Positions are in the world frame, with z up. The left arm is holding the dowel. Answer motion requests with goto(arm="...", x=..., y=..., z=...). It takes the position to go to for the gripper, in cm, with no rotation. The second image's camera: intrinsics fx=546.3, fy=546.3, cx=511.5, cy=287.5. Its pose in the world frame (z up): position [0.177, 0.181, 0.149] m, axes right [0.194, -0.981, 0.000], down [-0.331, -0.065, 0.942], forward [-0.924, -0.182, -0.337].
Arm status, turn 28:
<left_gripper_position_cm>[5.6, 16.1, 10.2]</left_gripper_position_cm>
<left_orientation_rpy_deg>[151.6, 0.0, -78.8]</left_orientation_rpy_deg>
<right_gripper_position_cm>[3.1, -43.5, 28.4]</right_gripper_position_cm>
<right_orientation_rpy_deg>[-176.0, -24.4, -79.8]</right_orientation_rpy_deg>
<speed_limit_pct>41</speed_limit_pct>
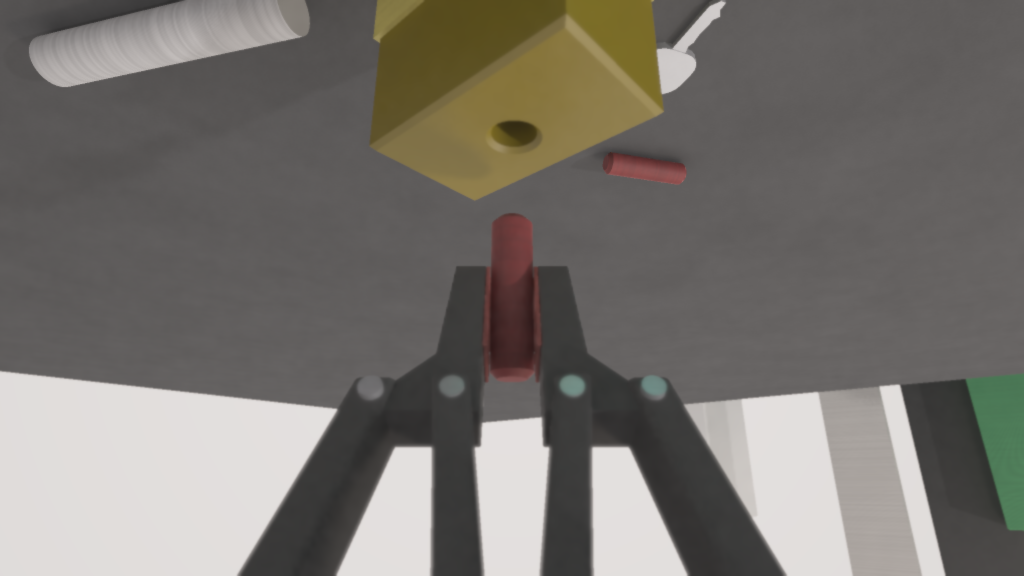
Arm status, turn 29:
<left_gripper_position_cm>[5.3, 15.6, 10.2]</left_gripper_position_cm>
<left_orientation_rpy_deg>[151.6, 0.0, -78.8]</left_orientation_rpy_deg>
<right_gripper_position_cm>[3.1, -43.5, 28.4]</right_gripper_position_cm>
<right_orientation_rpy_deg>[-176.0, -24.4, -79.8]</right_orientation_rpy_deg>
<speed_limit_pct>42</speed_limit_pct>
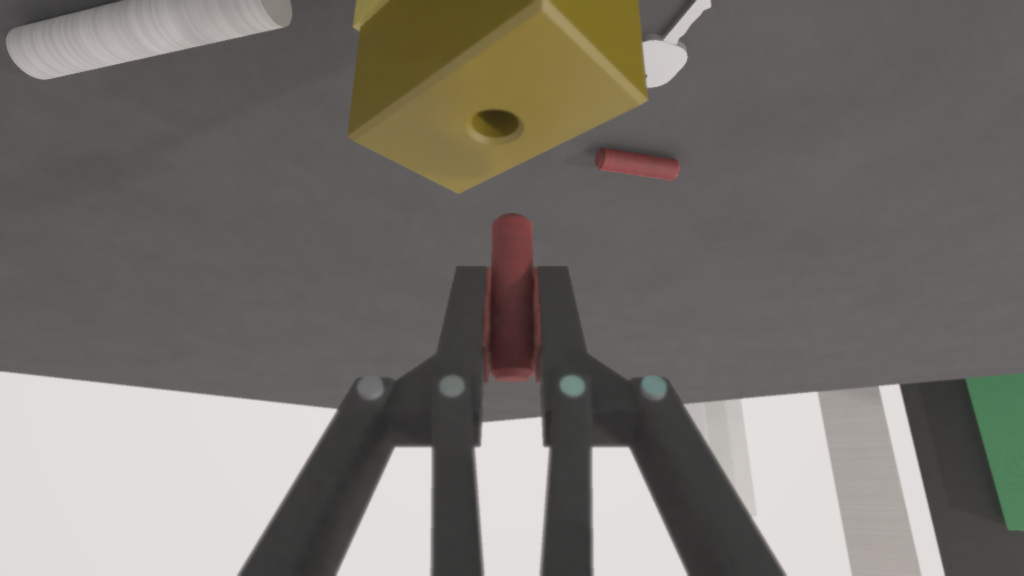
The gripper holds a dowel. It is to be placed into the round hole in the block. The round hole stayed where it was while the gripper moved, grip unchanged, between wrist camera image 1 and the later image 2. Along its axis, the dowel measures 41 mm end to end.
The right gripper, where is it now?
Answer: [3.1, -43.5, 28.4]
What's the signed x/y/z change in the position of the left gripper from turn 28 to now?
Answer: [-0.3, -0.5, 0.0]
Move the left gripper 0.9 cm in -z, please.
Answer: goto(arm="left", x=5.3, y=15.6, z=9.3)
